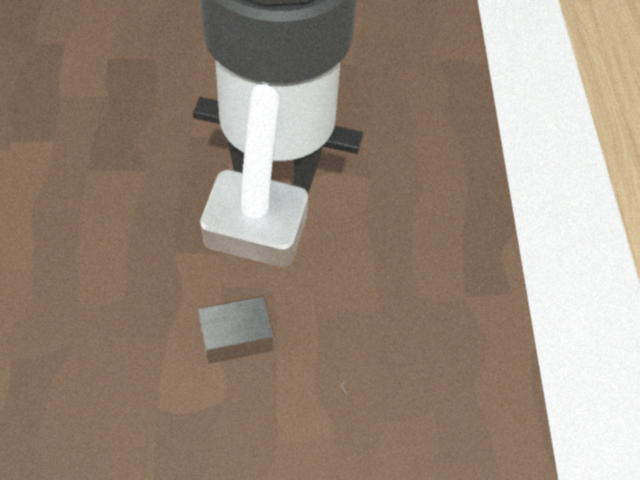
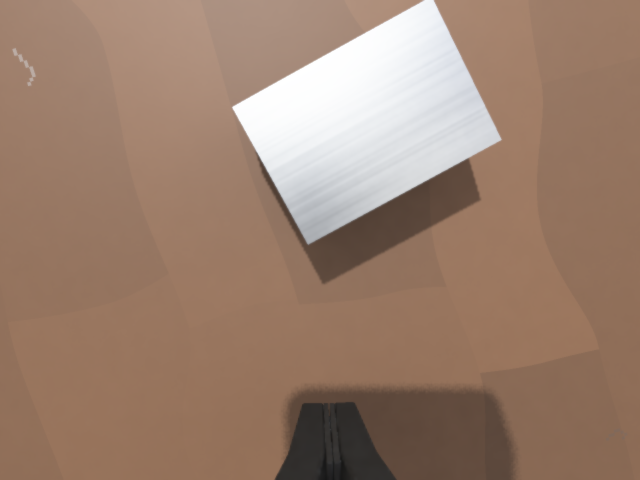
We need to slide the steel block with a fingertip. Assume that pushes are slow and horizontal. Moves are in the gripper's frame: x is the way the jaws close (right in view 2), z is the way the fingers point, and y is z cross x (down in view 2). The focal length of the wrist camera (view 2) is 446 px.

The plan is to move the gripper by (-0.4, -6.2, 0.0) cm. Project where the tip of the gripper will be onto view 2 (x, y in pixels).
(302, 152)

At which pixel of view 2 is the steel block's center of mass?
(362, 131)

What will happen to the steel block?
It slides, and turns clockwise by about 45° (seen from above).

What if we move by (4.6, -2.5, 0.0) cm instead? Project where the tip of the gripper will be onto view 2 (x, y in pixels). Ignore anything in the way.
(551, 333)
